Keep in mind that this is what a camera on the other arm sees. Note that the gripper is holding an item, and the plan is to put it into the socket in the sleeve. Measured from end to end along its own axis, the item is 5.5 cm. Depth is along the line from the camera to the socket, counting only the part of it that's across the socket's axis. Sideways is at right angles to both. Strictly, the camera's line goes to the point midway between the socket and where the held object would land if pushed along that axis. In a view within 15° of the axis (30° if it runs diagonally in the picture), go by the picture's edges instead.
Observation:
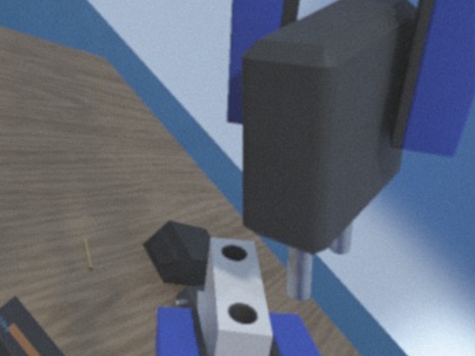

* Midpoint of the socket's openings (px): (238, 281)
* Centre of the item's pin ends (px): (319, 271)
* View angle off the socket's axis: 49°
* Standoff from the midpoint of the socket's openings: 3.3 mm
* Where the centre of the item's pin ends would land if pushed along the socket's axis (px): (316, 283)
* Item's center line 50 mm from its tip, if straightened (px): (374, 46)
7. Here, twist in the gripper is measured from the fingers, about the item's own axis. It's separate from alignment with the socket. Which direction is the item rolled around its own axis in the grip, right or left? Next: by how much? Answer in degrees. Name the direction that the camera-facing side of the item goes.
Left, 18°
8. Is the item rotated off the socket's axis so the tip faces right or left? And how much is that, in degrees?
Right, 7°
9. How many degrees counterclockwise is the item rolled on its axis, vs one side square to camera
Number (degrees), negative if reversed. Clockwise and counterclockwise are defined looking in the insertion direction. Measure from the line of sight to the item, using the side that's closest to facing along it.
-22
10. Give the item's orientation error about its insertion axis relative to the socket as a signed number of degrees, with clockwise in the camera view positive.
37°
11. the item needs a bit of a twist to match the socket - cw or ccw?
ccw
